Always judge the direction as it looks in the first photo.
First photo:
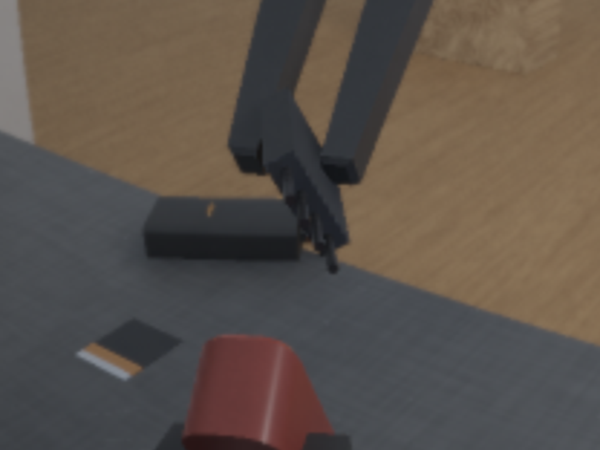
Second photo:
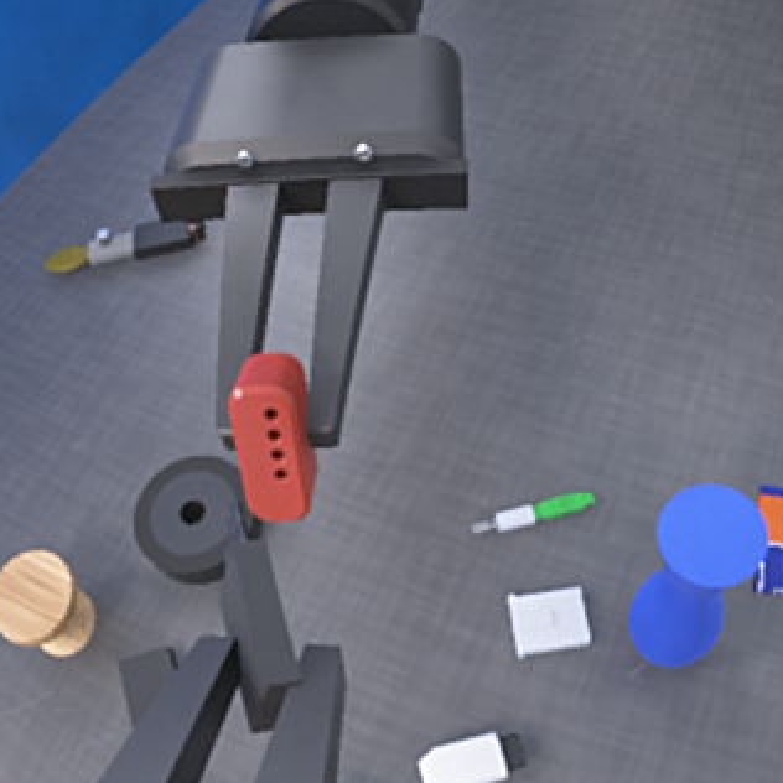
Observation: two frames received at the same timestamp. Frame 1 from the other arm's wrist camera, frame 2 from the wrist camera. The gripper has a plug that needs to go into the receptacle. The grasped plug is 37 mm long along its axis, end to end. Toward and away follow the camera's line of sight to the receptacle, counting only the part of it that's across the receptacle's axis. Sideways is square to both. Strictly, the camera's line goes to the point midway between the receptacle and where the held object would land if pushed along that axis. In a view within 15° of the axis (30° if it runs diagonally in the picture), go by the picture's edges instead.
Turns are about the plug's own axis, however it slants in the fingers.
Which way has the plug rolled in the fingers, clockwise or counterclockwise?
Counterclockwise
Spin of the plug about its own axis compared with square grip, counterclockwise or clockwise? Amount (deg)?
Counterclockwise, 23.8°
